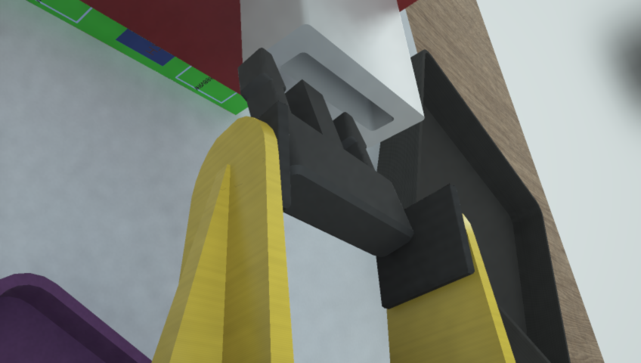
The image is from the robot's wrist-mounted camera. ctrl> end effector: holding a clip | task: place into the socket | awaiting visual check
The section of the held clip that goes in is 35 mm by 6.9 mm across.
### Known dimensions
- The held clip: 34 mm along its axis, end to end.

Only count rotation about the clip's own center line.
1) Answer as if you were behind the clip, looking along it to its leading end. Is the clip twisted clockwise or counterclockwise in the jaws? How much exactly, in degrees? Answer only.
clockwise, 12 deg
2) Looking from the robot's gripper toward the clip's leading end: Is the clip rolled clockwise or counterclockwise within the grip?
clockwise
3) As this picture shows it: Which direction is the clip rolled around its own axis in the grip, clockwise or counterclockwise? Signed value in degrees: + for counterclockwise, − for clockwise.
-12
